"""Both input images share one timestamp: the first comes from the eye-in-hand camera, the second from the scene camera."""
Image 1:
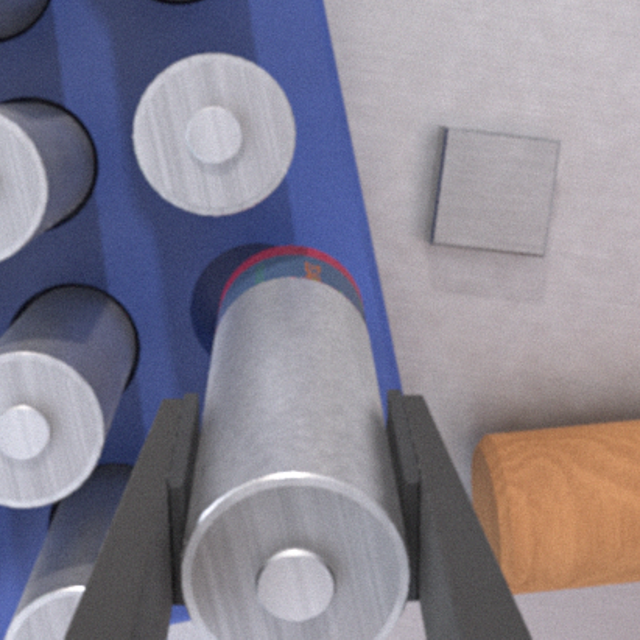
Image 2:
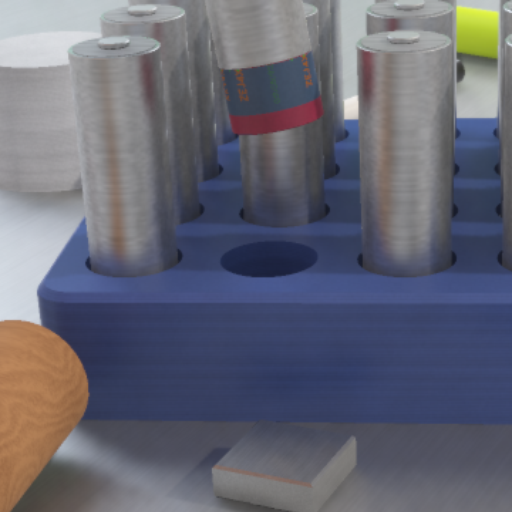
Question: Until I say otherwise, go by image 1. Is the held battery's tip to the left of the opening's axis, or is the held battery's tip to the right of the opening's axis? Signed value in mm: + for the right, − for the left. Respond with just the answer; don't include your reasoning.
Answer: 4
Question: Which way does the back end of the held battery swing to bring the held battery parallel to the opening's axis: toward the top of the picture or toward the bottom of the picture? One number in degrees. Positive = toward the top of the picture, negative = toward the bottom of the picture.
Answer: 10
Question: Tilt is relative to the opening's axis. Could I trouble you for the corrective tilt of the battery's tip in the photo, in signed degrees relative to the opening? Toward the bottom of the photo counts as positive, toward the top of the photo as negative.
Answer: +10°
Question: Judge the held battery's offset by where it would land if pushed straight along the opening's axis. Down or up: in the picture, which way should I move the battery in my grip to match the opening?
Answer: down
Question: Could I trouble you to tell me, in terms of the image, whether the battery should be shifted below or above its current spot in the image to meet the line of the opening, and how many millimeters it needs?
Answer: Below, 6 mm
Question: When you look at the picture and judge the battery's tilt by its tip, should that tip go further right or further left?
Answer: The tip should go further left.
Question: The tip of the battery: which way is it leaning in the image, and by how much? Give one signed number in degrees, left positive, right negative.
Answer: -3°
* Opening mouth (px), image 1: [257, 309]
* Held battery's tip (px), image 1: [291, 313]
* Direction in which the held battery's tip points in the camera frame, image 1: [-0.01, -0.27, 0.96]
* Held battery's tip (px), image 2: [278, 123]
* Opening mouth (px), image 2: [269, 258]
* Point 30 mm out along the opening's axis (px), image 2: [262, 137]
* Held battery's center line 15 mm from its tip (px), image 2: [265, 57]
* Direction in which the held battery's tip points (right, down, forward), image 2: [0.19, 0.93, 0.32]
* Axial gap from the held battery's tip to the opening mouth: 35 mm
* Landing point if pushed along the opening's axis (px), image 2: [285, 266]
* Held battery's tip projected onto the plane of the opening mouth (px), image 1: [280, 278]
